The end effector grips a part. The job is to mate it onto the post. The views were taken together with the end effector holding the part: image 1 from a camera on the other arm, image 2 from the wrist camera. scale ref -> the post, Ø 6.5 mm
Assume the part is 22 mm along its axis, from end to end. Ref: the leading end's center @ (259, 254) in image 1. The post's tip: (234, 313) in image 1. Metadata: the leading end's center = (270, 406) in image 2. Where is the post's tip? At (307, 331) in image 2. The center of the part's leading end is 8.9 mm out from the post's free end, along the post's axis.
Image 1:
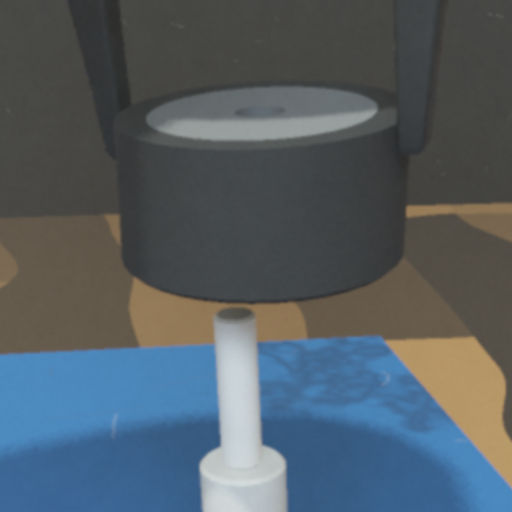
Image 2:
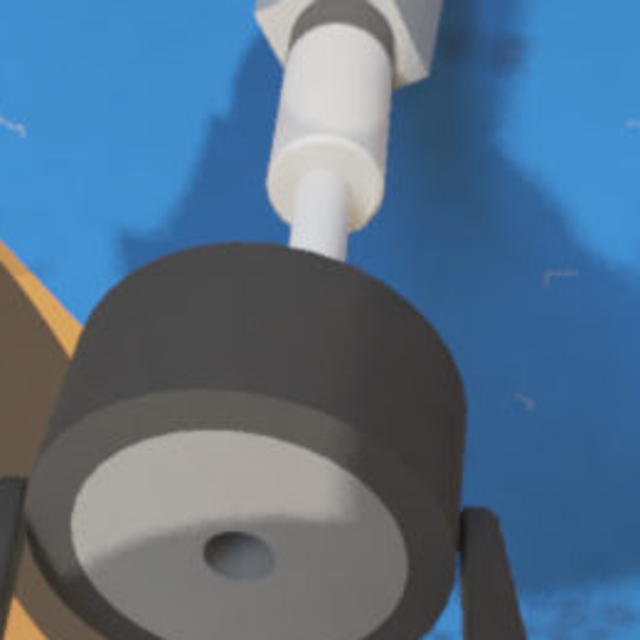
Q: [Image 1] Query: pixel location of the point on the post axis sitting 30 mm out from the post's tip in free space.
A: (224, 121)
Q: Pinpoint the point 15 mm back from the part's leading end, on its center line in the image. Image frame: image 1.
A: (259, 158)
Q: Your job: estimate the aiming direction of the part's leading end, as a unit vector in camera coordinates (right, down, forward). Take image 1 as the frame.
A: [0.09, 0.89, 0.45]
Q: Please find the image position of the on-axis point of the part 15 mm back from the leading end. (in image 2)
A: (249, 506)
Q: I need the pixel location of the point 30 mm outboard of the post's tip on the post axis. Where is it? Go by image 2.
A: (282, 533)
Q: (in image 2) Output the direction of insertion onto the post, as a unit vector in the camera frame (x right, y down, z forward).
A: [0.06, -0.79, 0.61]
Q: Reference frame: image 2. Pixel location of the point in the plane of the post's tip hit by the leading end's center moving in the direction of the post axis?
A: (277, 352)
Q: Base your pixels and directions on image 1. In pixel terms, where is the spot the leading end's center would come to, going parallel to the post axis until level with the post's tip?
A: (261, 308)
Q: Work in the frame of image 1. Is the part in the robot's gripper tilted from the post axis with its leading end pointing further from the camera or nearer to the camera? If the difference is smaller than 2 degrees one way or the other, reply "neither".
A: neither
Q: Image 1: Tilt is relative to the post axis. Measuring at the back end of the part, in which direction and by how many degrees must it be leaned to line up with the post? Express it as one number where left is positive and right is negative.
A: +2°
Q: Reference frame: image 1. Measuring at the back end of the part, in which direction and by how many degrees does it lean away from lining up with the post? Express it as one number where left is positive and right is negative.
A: -2°
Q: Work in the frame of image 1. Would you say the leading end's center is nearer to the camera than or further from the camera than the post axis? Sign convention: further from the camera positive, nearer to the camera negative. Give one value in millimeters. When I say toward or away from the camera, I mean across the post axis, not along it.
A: 1.6
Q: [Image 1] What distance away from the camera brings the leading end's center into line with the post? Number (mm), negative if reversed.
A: -1.6
